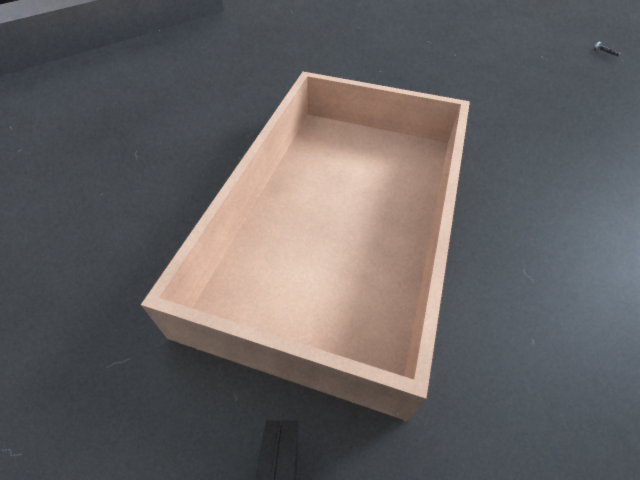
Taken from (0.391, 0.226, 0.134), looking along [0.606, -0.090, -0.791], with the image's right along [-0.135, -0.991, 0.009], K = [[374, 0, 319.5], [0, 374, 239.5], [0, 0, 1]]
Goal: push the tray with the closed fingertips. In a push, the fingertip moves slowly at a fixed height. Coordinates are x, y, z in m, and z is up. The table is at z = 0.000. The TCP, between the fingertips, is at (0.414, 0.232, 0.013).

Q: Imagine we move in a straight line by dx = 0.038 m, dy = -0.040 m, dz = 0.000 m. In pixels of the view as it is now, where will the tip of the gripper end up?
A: (385, 304)

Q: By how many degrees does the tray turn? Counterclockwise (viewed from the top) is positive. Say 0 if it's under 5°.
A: 14

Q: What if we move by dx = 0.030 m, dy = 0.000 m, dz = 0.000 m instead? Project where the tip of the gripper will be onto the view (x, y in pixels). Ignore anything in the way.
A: (275, 337)

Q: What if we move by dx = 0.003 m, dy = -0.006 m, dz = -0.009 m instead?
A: (303, 427)

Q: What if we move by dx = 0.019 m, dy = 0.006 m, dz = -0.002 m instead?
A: (259, 375)
